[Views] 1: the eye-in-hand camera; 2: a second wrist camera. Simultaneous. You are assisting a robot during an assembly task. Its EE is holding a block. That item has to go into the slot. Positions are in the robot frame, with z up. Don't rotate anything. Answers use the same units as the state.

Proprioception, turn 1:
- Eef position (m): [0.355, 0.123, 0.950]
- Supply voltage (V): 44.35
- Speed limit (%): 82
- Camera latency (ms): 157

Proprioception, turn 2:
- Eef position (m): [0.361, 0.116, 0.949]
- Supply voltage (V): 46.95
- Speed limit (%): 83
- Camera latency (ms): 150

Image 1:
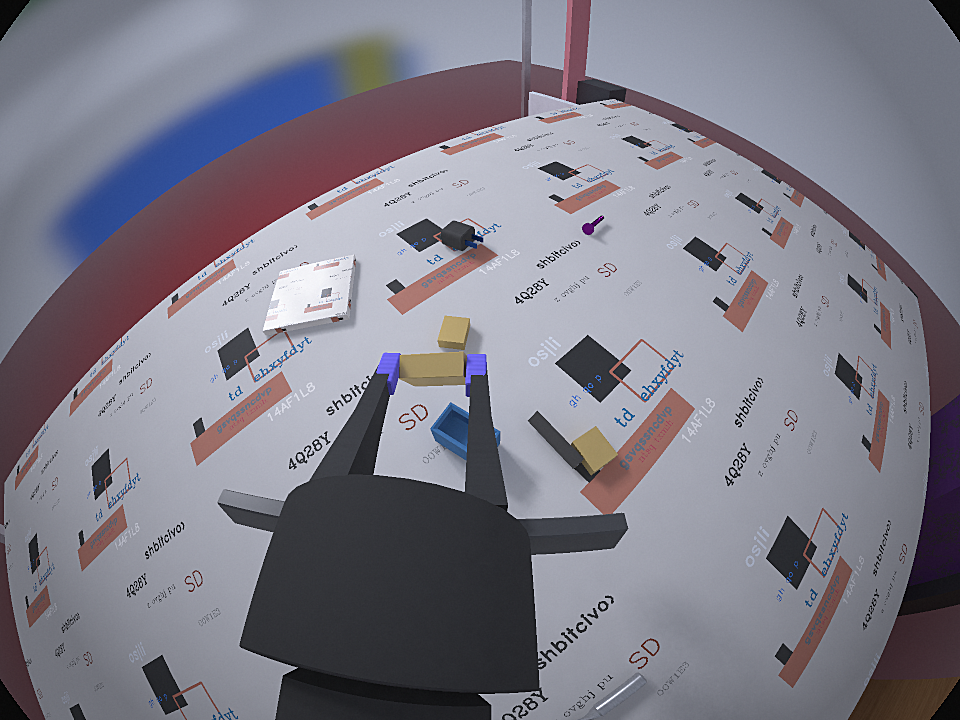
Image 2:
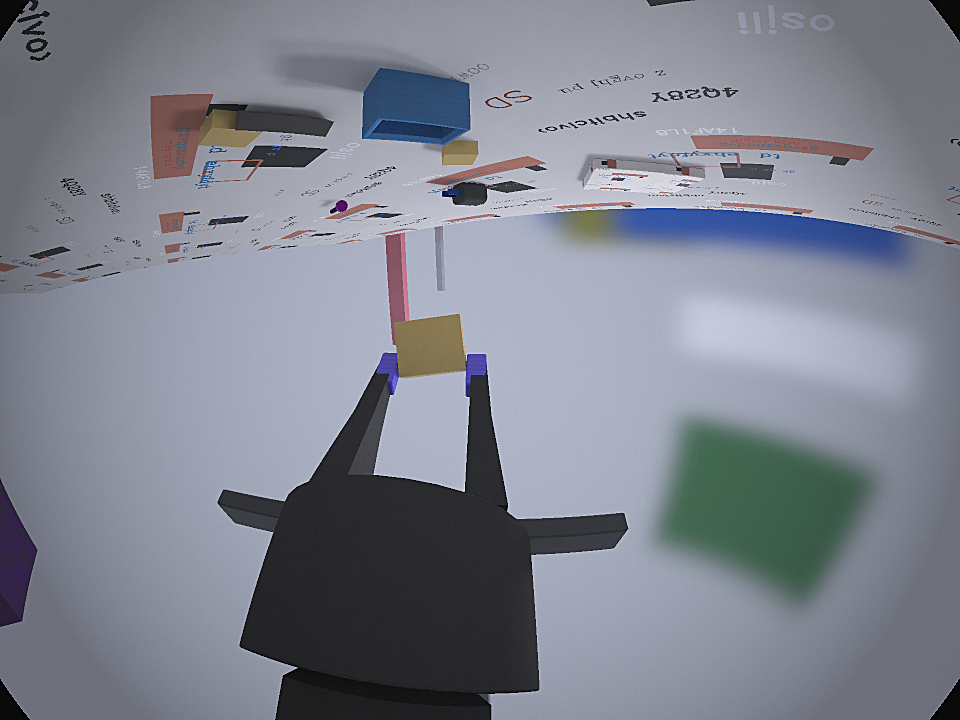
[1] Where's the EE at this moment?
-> [0.361, 0.116, 0.949]
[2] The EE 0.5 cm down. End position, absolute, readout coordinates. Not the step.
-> [0.361, 0.116, 0.944]
